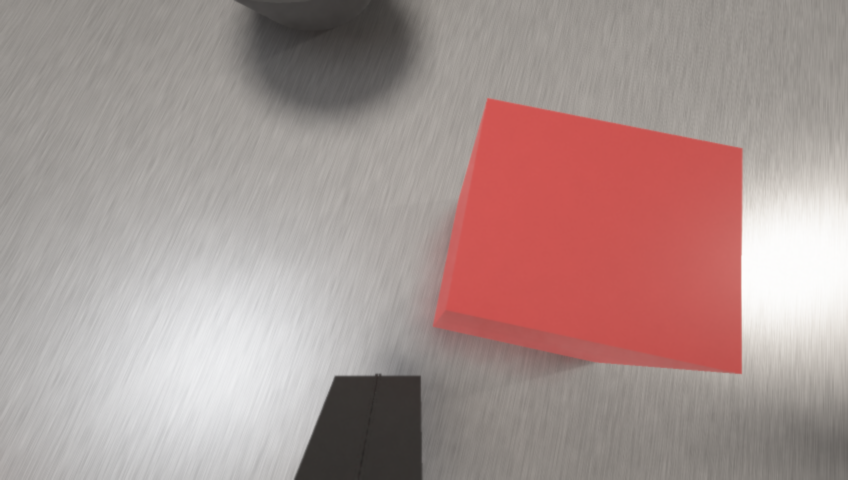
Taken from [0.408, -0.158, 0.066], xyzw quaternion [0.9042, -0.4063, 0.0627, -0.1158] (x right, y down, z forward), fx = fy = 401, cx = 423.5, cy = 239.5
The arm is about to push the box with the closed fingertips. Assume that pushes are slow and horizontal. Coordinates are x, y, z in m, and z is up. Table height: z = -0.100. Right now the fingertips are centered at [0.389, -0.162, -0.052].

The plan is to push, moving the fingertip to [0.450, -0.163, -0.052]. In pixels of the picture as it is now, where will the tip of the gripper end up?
[520, 253]

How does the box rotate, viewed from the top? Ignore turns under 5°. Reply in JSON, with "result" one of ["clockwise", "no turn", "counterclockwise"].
{"result": "clockwise"}
